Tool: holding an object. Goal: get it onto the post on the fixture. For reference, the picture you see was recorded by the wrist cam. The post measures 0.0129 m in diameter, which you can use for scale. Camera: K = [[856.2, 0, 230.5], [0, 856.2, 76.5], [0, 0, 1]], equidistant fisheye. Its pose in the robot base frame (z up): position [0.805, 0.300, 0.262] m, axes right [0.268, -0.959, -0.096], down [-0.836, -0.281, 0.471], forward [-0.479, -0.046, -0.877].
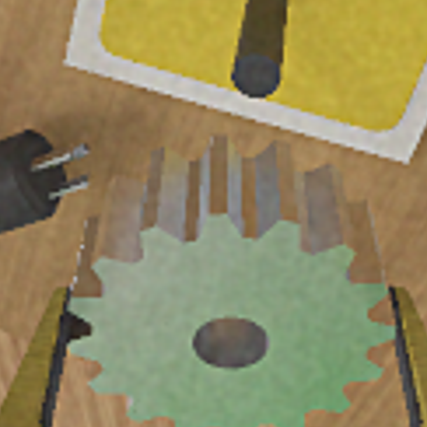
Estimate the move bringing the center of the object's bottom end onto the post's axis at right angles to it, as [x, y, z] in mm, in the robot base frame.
[3.3, 1.0, 0.0]
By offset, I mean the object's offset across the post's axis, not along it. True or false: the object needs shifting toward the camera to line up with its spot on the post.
True
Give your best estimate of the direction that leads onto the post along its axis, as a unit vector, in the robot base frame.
[0.00, 0.00, -1.00]
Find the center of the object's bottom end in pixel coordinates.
[231, 259]
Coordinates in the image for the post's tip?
[256, 76]
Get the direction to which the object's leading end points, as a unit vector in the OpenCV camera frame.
[0.00, -0.48, 0.88]
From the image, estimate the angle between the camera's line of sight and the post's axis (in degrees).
28
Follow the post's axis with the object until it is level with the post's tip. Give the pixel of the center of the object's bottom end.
[256, 88]
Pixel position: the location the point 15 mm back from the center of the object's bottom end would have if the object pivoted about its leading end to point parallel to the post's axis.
[222, 312]
